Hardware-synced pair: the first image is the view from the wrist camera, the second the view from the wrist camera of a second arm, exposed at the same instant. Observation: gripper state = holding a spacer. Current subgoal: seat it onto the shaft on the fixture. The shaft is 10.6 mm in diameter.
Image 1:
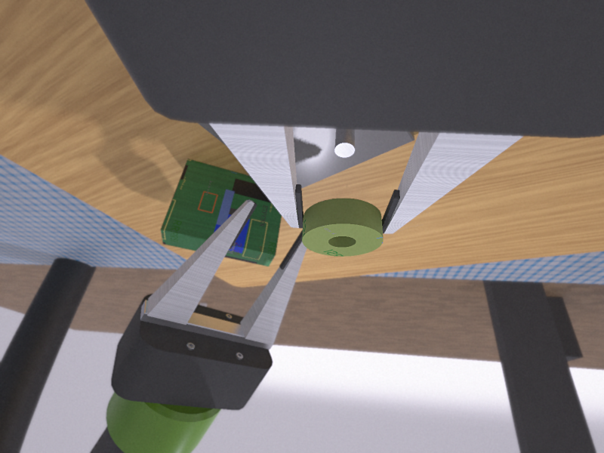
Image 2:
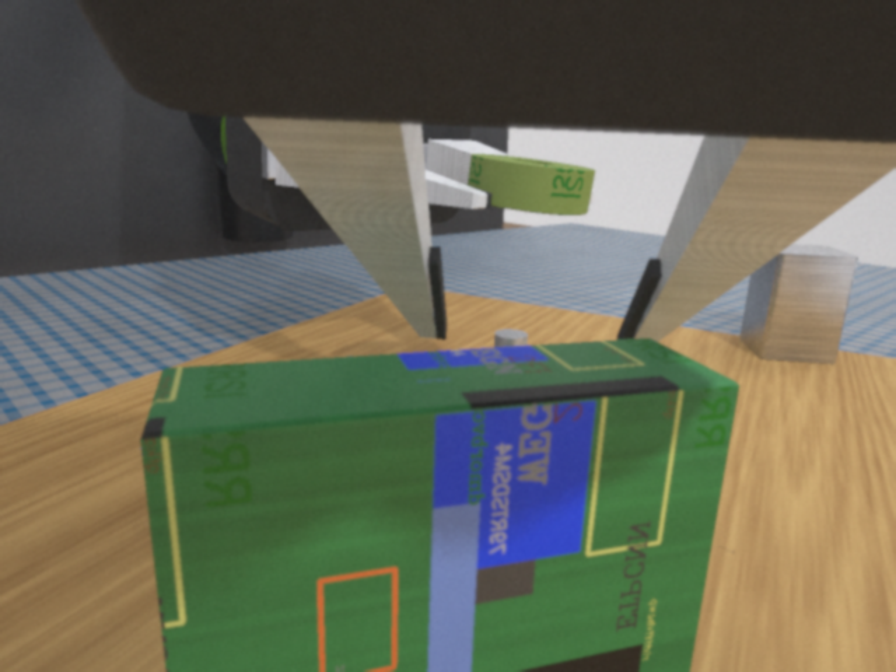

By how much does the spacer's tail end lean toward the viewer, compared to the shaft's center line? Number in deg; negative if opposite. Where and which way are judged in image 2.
1
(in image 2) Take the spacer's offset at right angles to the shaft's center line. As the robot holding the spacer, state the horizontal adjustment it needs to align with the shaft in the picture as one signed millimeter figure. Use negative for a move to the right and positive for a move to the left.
+2.0 mm
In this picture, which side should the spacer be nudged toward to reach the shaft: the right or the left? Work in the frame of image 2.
It should be nudged toward the left.
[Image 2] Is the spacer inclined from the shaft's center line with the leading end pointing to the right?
No
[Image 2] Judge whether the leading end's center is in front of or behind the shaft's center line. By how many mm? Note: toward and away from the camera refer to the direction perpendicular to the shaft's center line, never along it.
2.3 mm in front
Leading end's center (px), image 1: (341, 218)
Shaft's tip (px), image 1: (344, 150)
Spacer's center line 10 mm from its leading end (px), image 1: (342, 237)
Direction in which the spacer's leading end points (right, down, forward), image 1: [0.05, -0.89, 0.45]
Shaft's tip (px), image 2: (511, 333)
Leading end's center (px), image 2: (526, 204)
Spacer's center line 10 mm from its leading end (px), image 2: (531, 170)
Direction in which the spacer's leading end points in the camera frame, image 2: [-0.12, 0.94, 0.32]
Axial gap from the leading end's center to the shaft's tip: 41.3 mm
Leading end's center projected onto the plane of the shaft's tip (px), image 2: (517, 336)
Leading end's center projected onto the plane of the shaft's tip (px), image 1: (343, 154)
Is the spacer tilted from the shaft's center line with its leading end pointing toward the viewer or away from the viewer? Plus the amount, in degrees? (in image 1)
5 degrees toward
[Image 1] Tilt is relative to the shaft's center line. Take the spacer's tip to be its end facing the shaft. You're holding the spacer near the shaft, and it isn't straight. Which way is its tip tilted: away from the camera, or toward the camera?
toward
